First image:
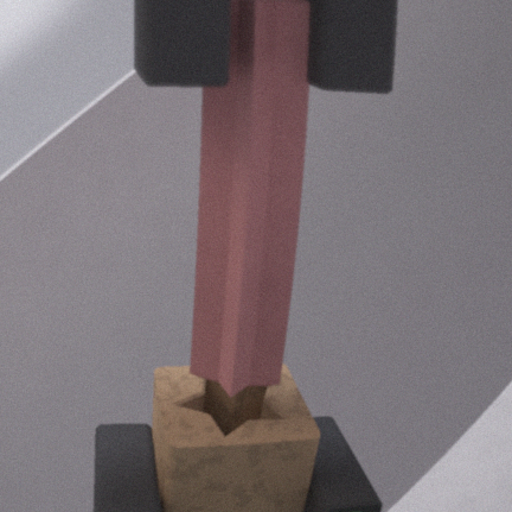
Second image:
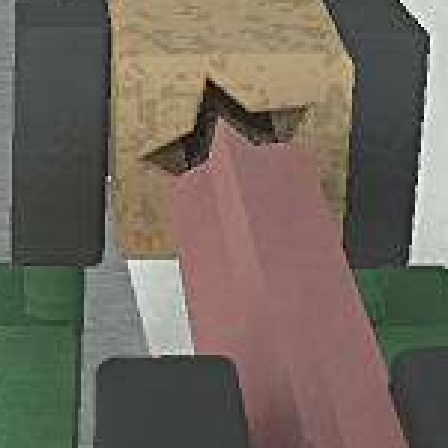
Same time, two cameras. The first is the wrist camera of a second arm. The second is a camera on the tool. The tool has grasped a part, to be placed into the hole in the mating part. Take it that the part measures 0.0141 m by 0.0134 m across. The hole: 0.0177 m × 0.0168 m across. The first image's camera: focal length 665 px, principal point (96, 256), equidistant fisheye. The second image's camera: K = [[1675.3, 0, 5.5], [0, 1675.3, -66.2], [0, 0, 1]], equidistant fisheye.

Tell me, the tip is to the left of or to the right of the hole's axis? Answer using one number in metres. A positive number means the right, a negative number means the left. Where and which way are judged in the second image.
0.000
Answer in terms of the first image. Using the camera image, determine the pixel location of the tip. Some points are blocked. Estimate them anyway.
(235, 375)
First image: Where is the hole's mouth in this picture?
(232, 401)
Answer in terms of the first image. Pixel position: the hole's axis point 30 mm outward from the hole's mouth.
(248, 223)
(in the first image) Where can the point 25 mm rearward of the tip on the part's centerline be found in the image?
(248, 224)
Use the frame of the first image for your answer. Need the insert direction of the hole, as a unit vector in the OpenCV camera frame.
[0.01, 0.93, 0.37]
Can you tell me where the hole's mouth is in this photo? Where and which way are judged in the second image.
(233, 159)
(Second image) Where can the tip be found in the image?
(239, 179)
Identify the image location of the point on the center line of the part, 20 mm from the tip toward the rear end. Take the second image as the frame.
(265, 276)
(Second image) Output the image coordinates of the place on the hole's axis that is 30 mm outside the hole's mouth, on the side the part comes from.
(273, 304)
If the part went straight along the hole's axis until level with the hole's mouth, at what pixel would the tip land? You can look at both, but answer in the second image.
(233, 159)
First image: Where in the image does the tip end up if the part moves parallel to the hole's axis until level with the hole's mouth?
(232, 401)
